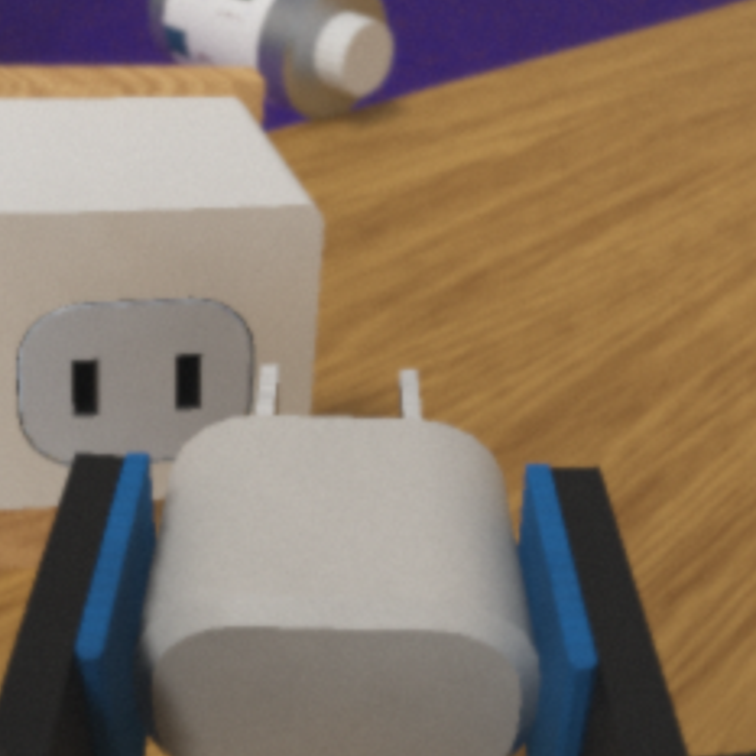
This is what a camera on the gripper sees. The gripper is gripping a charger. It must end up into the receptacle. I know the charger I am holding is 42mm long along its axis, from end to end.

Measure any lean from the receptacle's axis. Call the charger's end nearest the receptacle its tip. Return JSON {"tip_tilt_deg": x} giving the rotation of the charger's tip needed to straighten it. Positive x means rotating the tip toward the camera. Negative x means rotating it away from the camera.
{"tip_tilt_deg": 7}
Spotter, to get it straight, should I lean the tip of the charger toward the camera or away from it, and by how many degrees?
Toward the camera, 7°
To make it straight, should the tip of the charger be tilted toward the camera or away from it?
The tip should be tilted 7° toward the camera.
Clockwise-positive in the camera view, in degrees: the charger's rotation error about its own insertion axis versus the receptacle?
-3°
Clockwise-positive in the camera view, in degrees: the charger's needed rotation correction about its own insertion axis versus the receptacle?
3°
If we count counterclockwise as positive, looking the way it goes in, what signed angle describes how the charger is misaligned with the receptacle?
3°
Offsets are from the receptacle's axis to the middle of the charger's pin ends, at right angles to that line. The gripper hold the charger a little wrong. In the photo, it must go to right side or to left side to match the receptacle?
Left side
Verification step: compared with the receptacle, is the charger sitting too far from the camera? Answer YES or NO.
NO
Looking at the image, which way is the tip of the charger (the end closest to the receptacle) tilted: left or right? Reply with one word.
right
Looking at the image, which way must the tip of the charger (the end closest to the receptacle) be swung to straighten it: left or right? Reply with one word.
left
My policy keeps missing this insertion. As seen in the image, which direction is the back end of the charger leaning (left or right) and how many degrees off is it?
Left, 17 degrees
